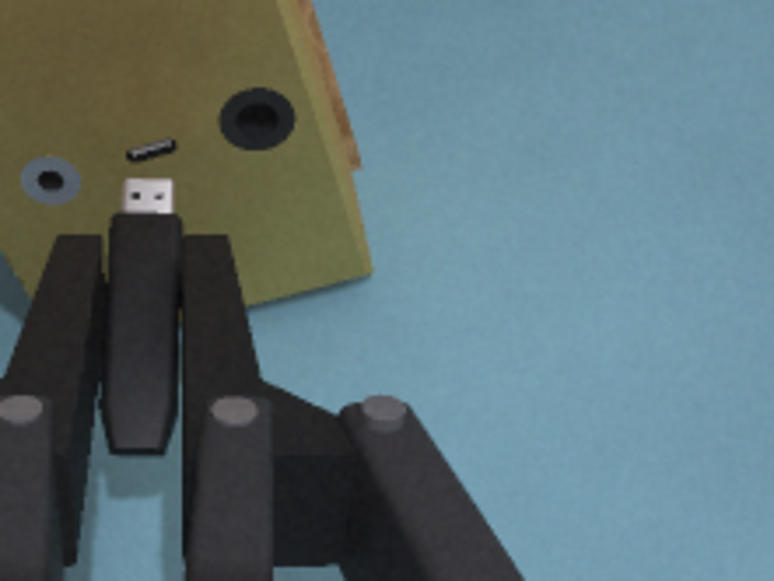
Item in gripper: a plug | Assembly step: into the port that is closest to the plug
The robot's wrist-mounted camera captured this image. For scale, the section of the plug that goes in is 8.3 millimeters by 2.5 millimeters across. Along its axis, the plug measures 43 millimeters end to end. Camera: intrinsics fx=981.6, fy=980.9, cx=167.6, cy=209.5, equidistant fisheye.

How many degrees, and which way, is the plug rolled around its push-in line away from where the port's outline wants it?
20° clockwise.
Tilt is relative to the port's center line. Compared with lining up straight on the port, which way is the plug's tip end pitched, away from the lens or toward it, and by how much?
Toward the lens, 20°
